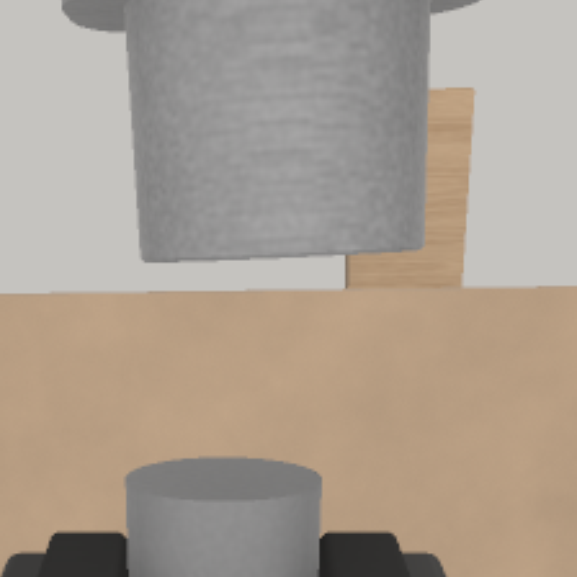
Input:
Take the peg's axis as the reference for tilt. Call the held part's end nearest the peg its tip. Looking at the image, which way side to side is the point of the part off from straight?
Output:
Right
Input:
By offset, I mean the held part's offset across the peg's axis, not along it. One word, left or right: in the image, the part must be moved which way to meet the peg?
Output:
left
